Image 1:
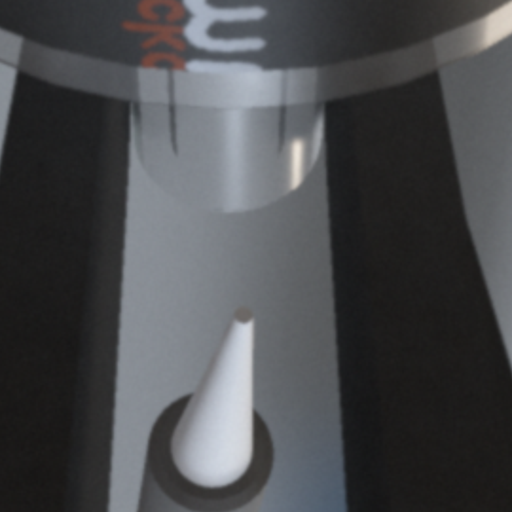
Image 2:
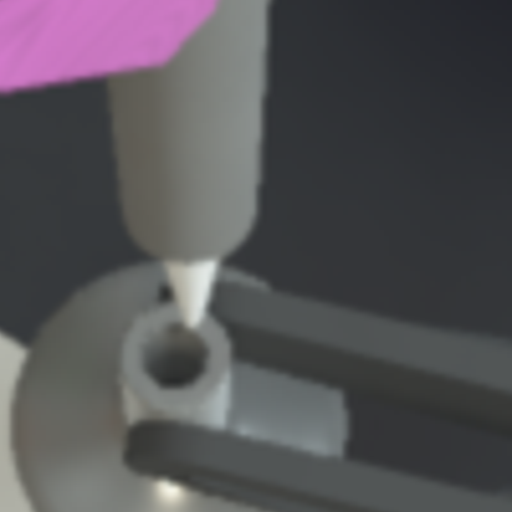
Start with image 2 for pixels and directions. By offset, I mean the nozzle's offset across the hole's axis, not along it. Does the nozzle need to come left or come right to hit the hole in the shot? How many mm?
Left, 2.1 mm
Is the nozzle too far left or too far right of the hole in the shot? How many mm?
Right, 2.1 mm
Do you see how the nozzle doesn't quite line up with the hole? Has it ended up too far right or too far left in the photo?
It's ended up too far right.
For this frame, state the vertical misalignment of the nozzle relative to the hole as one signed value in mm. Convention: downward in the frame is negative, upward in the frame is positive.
-1.8 mm
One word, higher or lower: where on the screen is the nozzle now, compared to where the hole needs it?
lower
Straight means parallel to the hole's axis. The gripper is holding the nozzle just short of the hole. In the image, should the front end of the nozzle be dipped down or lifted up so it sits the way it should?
up
